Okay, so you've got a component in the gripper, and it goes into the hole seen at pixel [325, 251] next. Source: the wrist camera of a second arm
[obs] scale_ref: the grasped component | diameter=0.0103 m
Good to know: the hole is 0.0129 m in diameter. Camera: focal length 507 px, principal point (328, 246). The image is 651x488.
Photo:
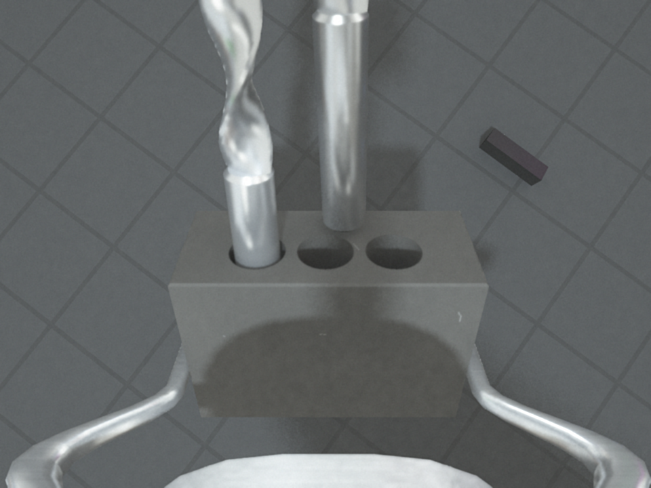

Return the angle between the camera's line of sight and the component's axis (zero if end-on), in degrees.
53
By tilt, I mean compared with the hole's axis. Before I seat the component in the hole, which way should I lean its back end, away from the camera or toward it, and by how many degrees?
Away from the camera, by 3 degrees.
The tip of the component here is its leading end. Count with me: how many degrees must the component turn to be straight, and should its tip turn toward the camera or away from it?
3 degrees, toward the camera.
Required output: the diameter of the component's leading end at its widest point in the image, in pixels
34
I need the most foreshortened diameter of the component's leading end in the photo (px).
21
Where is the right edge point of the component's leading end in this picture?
(361, 220)
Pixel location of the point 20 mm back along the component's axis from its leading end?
(342, 147)
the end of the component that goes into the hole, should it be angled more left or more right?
left
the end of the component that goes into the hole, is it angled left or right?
right
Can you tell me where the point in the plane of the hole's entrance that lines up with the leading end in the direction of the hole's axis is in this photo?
(344, 226)
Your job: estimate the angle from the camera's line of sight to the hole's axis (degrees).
52
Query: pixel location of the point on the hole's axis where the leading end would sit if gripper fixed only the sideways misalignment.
(325, 246)
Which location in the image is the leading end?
(344, 221)
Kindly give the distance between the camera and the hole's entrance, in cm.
11.5 cm
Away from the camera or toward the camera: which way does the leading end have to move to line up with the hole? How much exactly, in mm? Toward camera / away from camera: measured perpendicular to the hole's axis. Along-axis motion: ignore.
9.9 mm toward
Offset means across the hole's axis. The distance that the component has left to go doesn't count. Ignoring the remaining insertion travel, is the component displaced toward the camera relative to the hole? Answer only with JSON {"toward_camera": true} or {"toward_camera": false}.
{"toward_camera": false}
